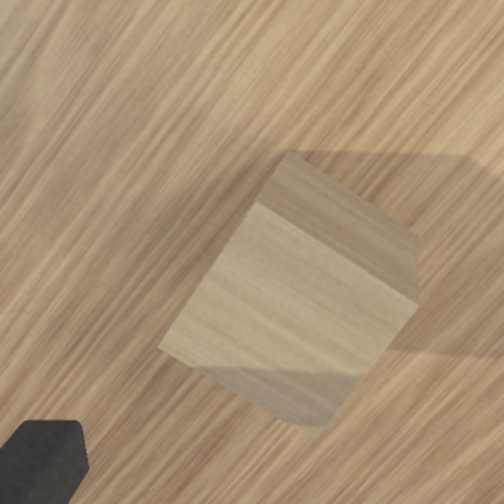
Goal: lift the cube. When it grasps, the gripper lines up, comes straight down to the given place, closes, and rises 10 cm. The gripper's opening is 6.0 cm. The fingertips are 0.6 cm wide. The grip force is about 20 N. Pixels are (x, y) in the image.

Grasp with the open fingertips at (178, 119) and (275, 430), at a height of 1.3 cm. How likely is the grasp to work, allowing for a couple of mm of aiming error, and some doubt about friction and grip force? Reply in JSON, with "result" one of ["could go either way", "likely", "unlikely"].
{"result": "unlikely"}
